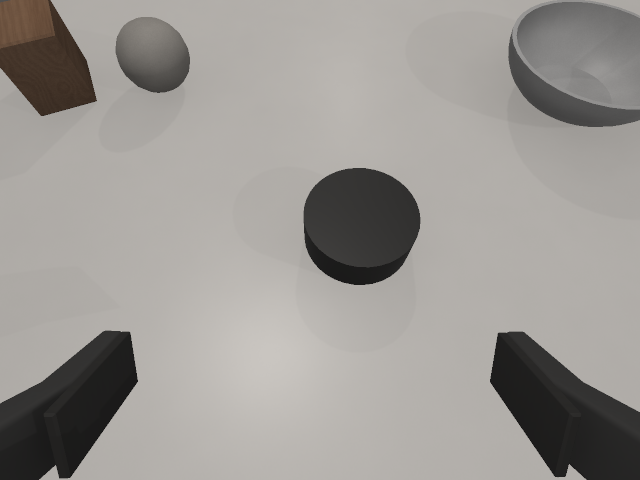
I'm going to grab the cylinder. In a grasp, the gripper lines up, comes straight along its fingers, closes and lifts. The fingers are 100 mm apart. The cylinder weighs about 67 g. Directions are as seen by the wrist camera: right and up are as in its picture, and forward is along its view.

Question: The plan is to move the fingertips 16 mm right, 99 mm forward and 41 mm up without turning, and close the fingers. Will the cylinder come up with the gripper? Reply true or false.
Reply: true
